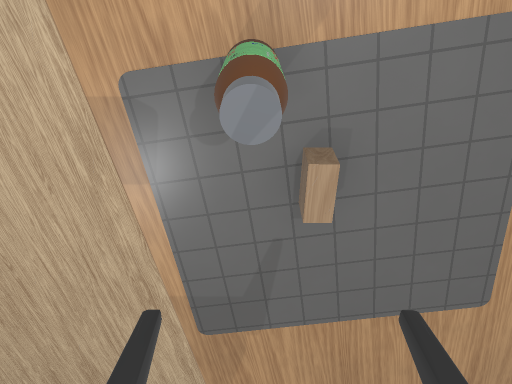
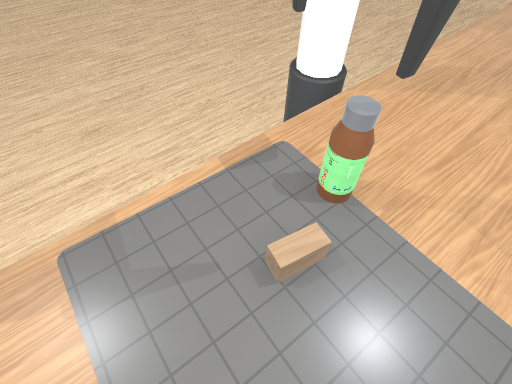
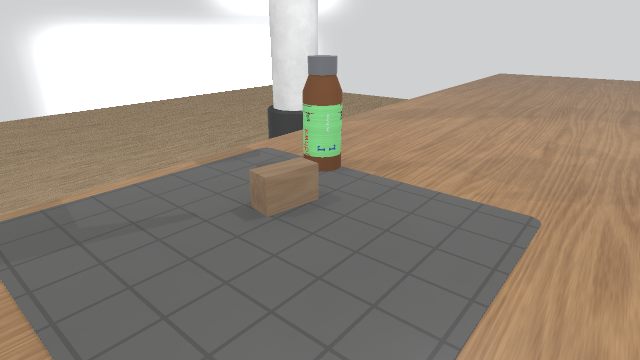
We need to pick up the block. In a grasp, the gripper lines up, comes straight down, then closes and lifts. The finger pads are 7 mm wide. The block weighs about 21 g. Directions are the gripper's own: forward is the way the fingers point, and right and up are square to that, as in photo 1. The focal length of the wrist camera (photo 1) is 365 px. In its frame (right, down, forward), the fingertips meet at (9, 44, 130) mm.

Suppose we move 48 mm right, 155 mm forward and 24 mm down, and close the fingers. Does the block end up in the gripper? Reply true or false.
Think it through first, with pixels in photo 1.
Open fingertips: (274, 177) and (385, 178)
Their height above the table: 19 mm
Way in: clear.
The fingers overlap it by 12 mm from their tips.
Width at the pads: 23 mm
Once gripped, the pads press on it about 5° from head-on.
Weight: about 21 g
Center of mass: (317, 185), 8 mm horizontally from the middle of where it's gripped
The pads can hold that.
Answer: true

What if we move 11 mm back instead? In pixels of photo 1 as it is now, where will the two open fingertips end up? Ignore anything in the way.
(153, 341) and (411, 342)

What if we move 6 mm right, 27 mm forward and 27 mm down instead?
(193, 310) and (379, 311)
